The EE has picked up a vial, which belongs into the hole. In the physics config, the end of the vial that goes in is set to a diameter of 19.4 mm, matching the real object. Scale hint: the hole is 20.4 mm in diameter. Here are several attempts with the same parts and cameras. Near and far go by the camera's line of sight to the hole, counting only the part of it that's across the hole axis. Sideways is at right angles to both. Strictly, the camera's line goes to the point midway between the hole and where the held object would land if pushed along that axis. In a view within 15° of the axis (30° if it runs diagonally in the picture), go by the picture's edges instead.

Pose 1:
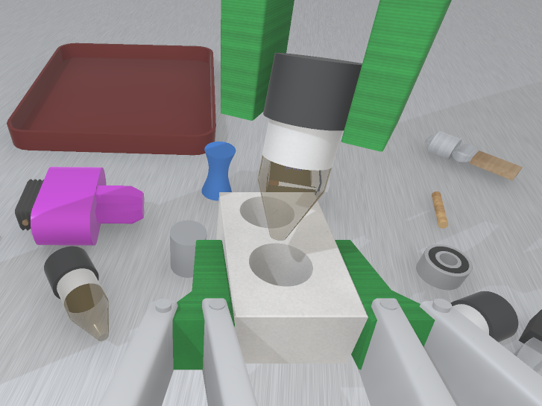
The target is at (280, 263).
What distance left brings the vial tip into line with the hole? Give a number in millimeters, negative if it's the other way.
-2.5
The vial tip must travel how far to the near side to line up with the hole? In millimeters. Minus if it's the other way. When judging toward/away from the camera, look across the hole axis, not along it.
0.6
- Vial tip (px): (277, 237)
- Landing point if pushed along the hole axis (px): (273, 260)
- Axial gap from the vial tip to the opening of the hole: 10.0 mm

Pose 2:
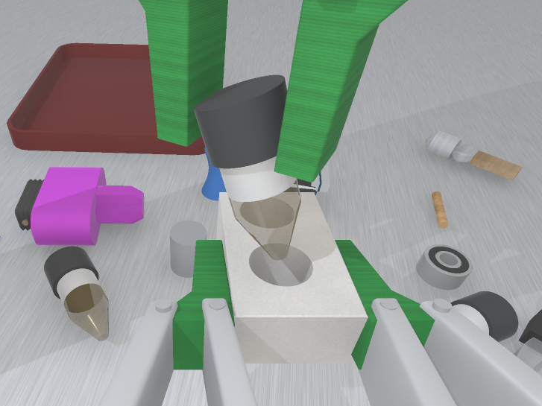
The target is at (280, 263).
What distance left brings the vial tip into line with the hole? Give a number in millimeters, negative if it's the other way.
-0.9
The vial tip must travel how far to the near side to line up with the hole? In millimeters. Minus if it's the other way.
-3.1
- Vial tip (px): (279, 255)
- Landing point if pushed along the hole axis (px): (276, 269)
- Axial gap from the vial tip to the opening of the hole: 5.9 mm

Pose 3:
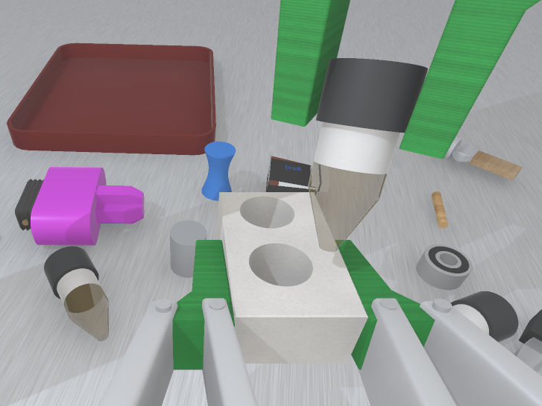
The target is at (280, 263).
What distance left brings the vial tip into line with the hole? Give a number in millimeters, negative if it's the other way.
12.5
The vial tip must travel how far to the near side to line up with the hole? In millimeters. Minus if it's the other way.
-0.1
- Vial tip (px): (327, 248)
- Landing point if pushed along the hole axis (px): (320, 273)
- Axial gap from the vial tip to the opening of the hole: 10.3 mm

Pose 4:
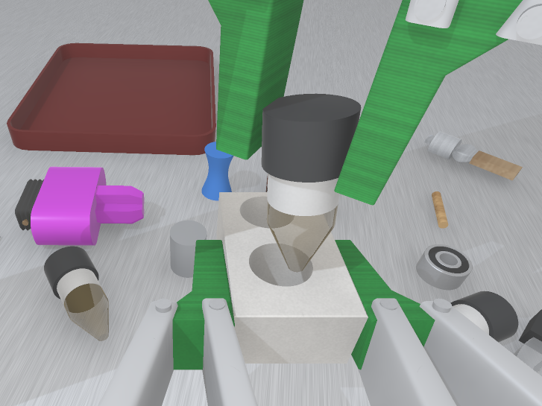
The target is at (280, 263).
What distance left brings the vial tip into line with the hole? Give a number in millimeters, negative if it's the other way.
5.0
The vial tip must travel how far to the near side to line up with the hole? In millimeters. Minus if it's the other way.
-0.7
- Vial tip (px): (296, 267)
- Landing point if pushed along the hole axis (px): (295, 268)
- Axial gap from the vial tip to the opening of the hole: 0.5 mm

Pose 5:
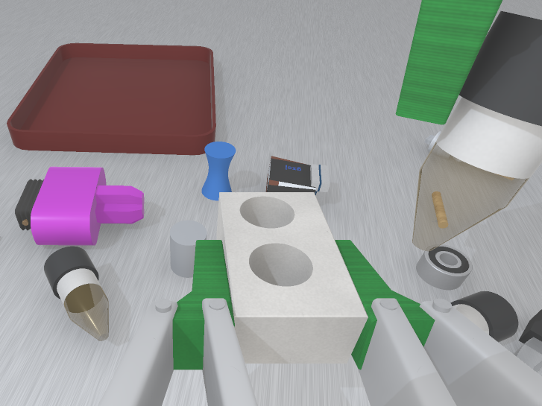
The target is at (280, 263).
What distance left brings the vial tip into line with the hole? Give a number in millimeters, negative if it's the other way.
34.1
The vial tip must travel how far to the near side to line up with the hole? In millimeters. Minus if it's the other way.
-1.5
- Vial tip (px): (421, 245)
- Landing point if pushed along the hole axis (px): (392, 303)
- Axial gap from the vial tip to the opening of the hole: 22.4 mm

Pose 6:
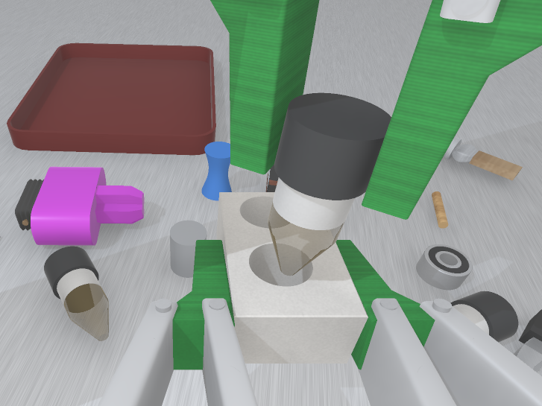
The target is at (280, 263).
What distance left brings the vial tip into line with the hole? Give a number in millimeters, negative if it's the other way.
2.6
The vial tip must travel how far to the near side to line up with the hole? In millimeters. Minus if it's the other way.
-5.4
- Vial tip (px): (287, 270)
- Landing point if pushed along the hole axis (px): (286, 276)
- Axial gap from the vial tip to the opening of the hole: 2.8 mm

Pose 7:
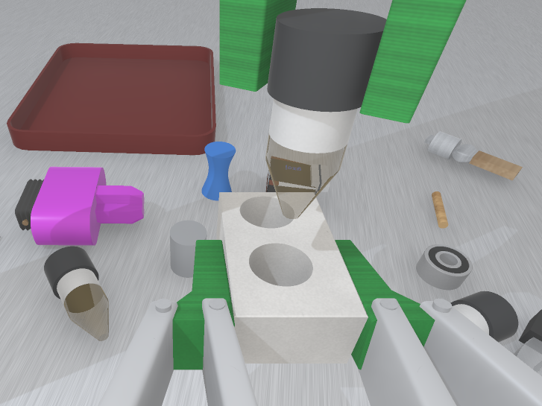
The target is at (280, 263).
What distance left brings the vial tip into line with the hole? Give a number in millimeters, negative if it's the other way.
0.0
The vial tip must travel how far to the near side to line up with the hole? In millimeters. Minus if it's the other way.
0.0
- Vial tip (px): (291, 214)
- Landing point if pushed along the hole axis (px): (280, 263)
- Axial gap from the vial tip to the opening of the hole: 19.7 mm
